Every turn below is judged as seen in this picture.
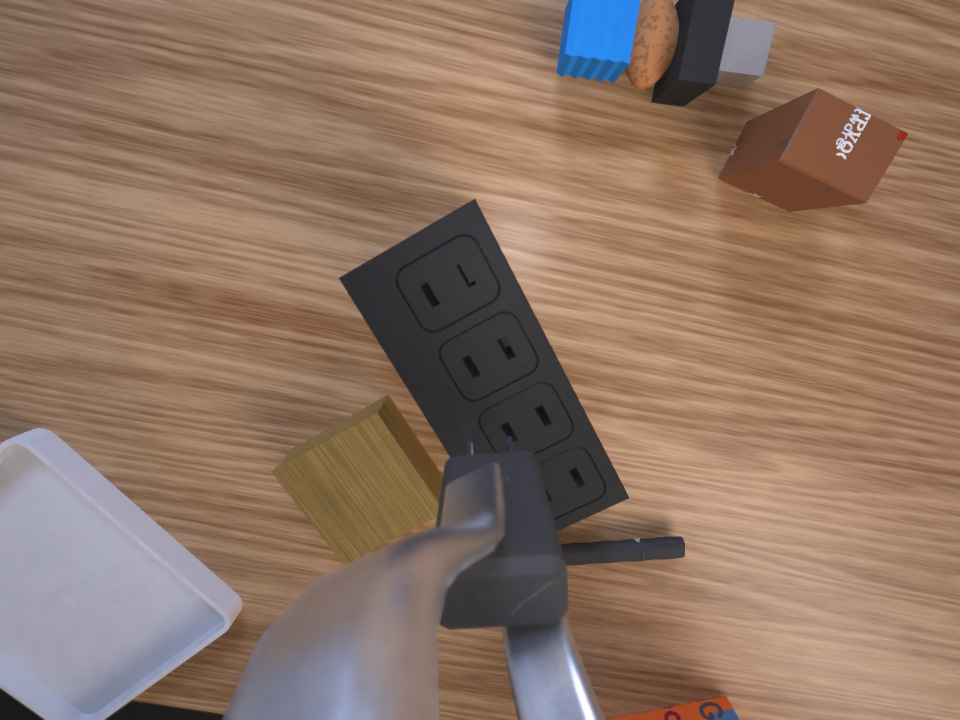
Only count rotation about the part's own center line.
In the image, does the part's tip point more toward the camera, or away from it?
Away
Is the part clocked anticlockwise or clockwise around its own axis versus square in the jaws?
Clockwise
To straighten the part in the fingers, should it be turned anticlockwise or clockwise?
Anticlockwise
